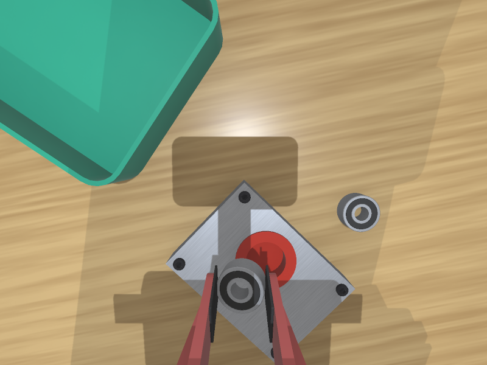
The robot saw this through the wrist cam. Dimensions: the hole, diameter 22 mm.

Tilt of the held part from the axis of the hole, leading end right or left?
Right

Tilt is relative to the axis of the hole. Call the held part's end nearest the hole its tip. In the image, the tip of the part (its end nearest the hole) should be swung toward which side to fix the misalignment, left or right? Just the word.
left
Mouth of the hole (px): (265, 261)
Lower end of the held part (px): (243, 280)
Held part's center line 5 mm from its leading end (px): (241, 285)
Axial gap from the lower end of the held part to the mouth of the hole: 20 mm
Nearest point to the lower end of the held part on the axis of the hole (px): (269, 279)
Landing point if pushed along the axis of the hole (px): (243, 262)
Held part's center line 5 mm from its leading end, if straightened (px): (243, 285)
